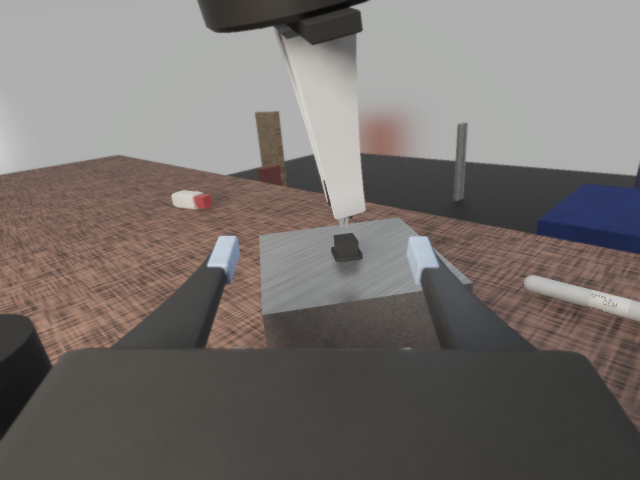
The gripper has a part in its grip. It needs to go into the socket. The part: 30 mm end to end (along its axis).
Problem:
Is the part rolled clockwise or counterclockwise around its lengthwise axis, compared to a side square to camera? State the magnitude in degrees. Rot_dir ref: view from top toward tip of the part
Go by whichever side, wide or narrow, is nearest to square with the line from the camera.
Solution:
Can't tell exactly from this view: somewhere between 2.0° clockwise and 41.0° counterclockwise. A closer look or another angle would help.
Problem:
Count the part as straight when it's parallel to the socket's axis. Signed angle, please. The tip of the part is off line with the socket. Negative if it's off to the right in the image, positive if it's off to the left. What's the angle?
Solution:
13.5°
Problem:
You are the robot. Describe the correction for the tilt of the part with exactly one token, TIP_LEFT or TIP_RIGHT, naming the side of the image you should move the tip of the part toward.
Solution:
TIP_RIGHT
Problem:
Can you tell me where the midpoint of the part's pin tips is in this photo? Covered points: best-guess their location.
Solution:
[342, 224]
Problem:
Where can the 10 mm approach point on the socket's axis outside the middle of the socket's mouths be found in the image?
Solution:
[344, 220]
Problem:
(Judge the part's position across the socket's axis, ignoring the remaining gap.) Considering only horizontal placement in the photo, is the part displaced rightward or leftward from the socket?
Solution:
It's displaced leftward.
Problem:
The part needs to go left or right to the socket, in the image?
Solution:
Right
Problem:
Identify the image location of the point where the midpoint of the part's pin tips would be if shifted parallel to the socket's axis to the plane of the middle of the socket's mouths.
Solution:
[343, 238]
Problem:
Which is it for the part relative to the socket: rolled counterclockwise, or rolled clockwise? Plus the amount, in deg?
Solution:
Hard to tell from this view: probably between 18.0° clockwise and 26.0° counterclockwise. I'd look again from closer, or from another side.
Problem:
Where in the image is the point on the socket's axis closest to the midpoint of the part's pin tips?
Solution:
[344, 224]
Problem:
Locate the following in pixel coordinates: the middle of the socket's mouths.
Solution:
[345, 238]
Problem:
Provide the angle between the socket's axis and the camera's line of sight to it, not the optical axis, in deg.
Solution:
68.2°
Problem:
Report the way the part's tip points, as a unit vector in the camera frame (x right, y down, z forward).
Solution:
[-0.15, 0.83, 0.53]
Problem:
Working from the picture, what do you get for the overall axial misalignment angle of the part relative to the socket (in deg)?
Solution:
17.0°
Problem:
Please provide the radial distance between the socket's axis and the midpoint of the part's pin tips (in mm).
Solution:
1.3 mm
